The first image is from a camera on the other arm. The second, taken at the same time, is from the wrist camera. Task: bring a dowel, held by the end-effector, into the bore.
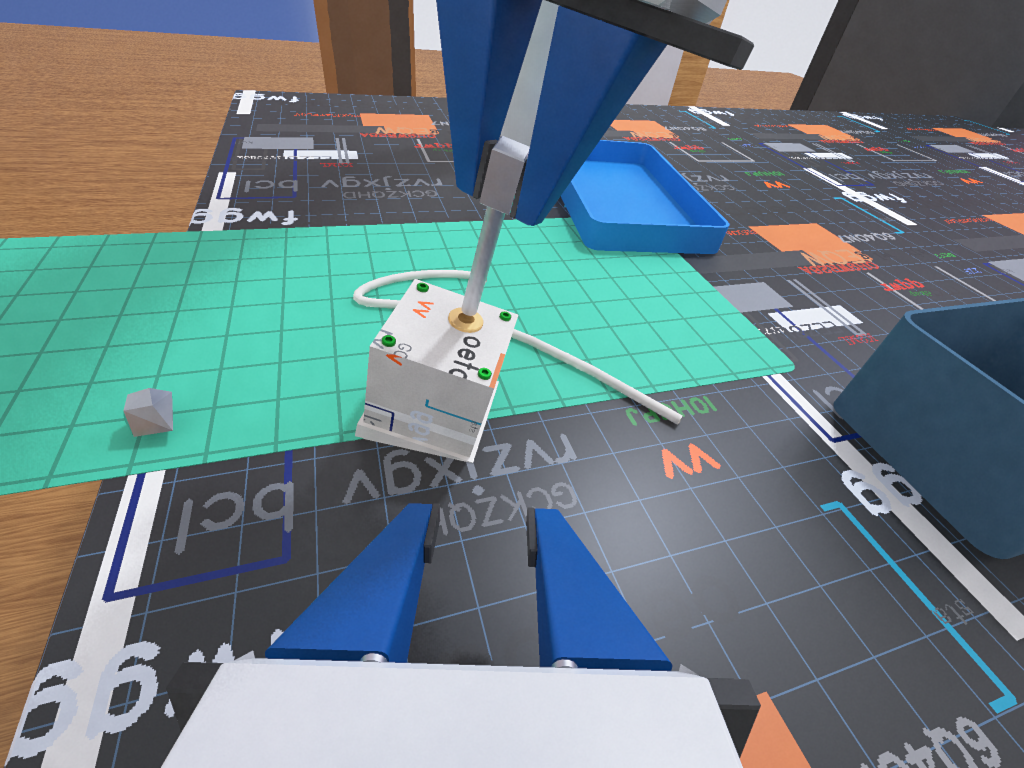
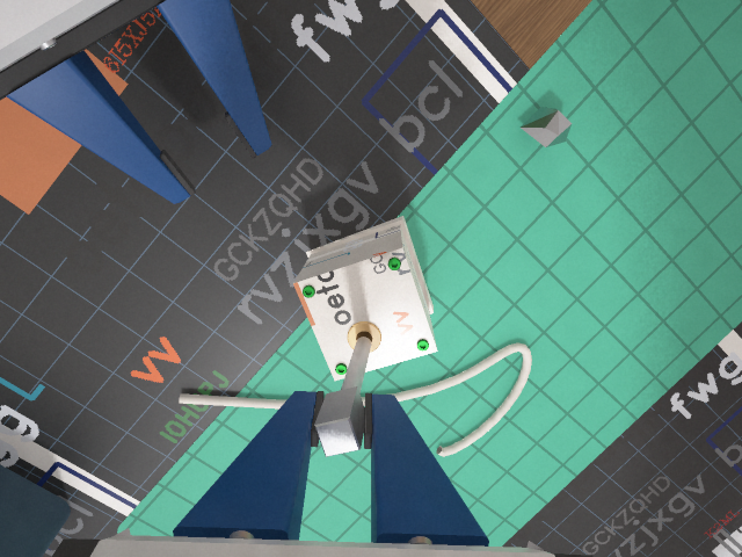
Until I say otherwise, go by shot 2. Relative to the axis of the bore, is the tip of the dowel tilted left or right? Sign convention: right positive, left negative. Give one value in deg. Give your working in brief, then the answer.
Tip at [363, 344]
50 mm back along its center line: [348, 399]
If it were straight, that would be at [355, 411]
The difference has a component of 9.0 px left
At about 2.93 px/mm, that's 9.0 / 2.93 = 3.1 mm
Its rear end leans asin(3.1 / 50) = 4° that way, so its tip points right
=> 4

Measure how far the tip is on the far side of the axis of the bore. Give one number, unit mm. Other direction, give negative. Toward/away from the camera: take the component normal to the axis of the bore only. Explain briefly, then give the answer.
Shot 2: tip at [363, 344], bore at [364, 338]
Shot 1: tip at [469, 310], bore at [466, 318]
Let g be the gap along the axis, d the offset away from shot 2's camera, and s the offset to the right in shot 2
s ≈ 0.1 mm
In shot 2 it looks 2.5 mm out along the axis: 0.45 g + 0.89 d = 2.5
In shot 1 it looks 3.6 mm out along the axis: 0.79 g + 0.52 d + 0.32 s = 3.6
Solving: g = 4.0 mm, d = 0.8 mm
=> 0.8

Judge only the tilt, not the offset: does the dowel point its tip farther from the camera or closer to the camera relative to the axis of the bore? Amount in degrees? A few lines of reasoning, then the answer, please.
If it were straight, the dowel would be seen about 27° from end-on
It's seen about 23° from end-on
Its rear end leans 27 - 23 = 4° closer to the camera, so its tip points farther from the camera
=> 4 degrees farther
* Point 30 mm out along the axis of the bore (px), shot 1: [481, 259]
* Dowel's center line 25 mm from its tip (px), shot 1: [481, 264]
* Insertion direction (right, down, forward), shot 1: [-0.26, 0.68, 0.69]
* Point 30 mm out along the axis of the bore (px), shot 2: [360, 372]
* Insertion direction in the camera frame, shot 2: [0.04, -0.32, 0.95]
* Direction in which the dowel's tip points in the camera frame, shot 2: [0.09, -0.24, 0.97]
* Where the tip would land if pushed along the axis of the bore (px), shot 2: [364, 339]
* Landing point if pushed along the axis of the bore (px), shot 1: [467, 317]
